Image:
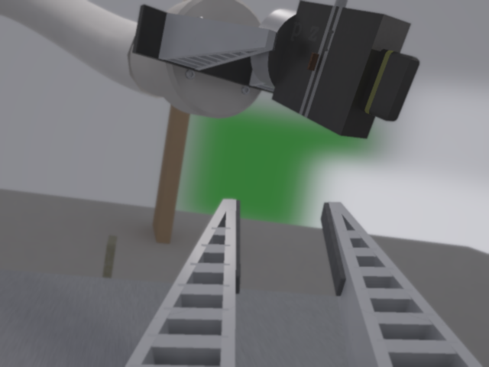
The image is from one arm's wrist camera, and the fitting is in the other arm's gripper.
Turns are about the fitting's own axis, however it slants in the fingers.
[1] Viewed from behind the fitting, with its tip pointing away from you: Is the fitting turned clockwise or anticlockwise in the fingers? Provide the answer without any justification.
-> Clockwise

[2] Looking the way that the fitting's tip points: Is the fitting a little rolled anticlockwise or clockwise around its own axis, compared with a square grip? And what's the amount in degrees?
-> Clockwise, 5.2°

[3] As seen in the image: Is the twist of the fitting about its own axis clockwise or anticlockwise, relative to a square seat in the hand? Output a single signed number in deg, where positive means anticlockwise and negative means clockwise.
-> +5.2

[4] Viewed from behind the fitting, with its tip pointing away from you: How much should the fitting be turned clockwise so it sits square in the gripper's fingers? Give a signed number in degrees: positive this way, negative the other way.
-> -5.2
